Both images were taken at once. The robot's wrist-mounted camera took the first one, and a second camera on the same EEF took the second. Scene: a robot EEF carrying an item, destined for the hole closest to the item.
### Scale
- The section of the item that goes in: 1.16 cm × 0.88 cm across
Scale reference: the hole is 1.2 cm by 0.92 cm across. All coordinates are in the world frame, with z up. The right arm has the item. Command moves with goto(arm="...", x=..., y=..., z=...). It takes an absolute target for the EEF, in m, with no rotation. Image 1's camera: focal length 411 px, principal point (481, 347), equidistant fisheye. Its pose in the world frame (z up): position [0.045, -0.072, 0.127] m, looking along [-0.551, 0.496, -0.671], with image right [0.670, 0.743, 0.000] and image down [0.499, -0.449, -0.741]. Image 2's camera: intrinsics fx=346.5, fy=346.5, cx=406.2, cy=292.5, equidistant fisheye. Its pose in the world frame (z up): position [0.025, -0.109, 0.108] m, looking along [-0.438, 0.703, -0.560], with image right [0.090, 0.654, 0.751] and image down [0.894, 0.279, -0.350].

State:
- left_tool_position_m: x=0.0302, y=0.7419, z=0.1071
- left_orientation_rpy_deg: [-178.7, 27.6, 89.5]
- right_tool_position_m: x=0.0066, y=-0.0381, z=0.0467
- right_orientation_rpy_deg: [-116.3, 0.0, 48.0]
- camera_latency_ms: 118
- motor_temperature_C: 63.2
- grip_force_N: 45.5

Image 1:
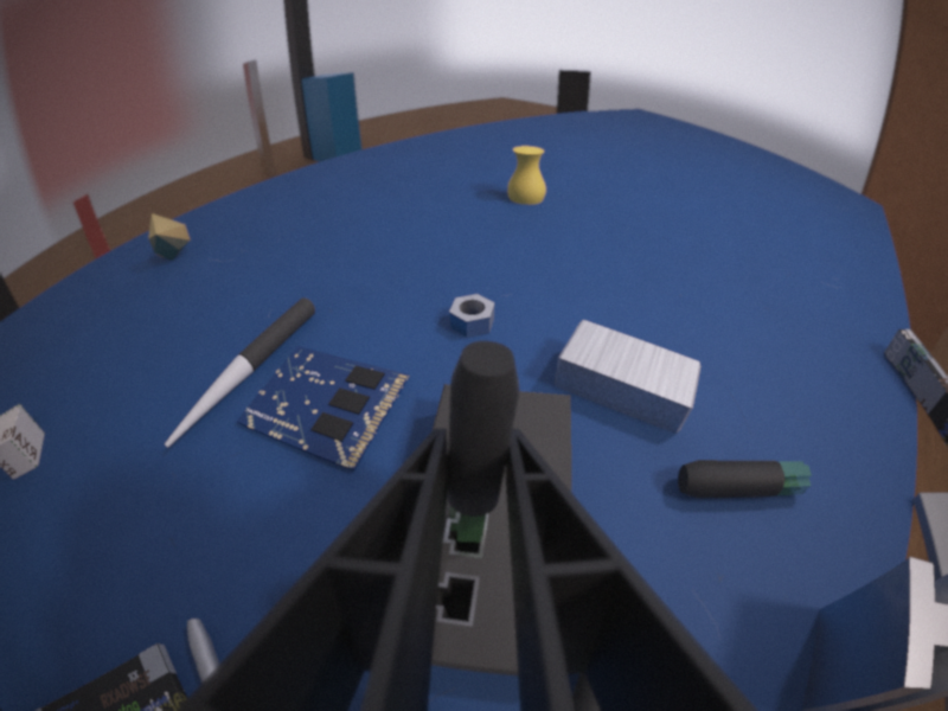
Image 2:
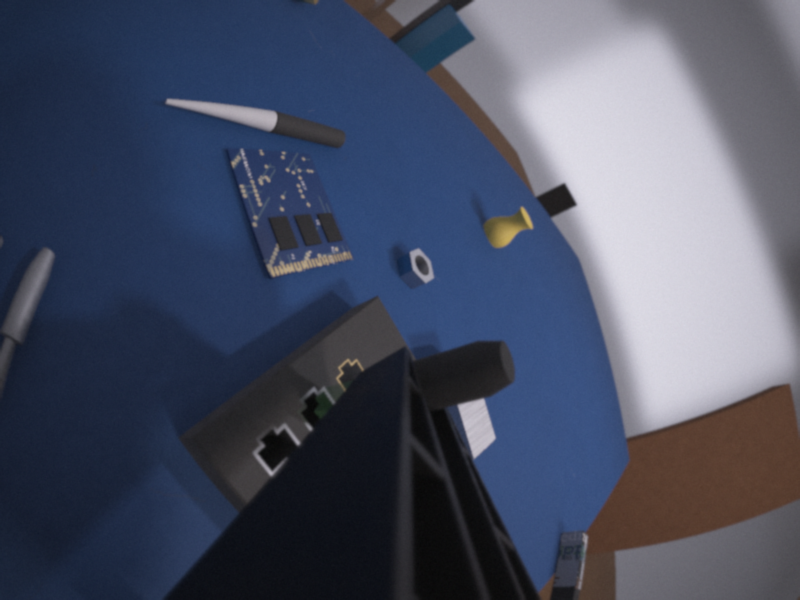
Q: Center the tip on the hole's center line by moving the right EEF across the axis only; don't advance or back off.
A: goto(arm="right", x=0.0074, y=-0.0391, z=0.0467)

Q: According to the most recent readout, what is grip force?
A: 45.5 N

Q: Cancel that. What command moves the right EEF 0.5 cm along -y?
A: goto(arm="right", x=0.0066, y=-0.0431, z=0.0467)
